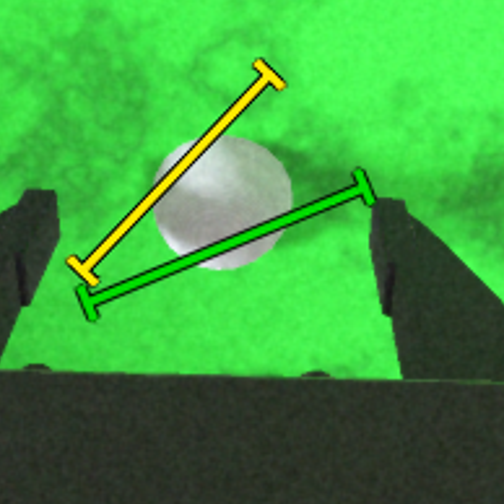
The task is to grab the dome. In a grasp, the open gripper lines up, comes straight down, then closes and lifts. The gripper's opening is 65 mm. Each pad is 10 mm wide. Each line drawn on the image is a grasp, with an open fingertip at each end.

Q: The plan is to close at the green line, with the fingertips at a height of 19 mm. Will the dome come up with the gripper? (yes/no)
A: no
